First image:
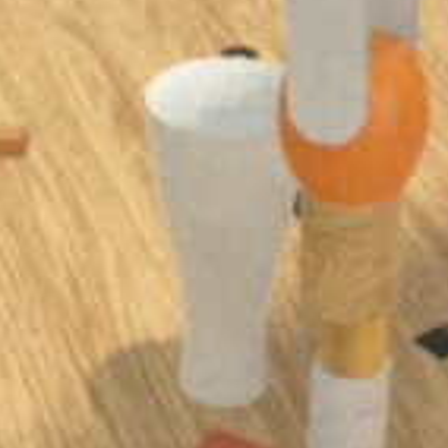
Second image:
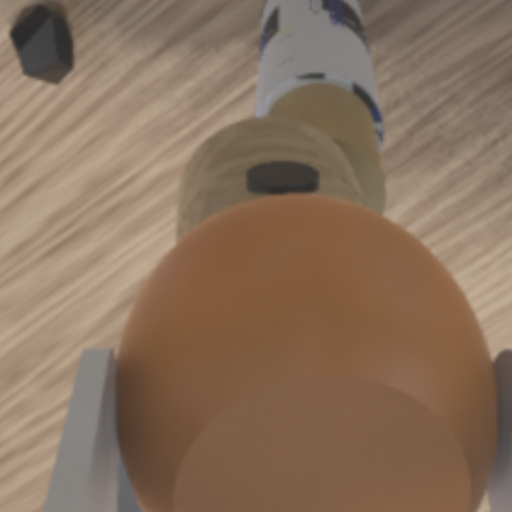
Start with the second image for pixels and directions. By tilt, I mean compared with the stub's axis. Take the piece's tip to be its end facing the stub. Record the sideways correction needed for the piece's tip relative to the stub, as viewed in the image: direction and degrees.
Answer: Right, 5.1°
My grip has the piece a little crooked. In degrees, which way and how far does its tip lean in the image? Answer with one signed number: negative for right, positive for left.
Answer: 5.1°
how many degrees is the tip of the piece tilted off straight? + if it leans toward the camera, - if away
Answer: -3.7°
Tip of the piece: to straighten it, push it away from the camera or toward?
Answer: Toward
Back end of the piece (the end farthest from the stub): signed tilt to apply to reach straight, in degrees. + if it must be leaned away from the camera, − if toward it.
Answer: 3.7°
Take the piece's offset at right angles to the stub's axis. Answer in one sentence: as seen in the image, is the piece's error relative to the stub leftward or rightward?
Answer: Its error is leftward.
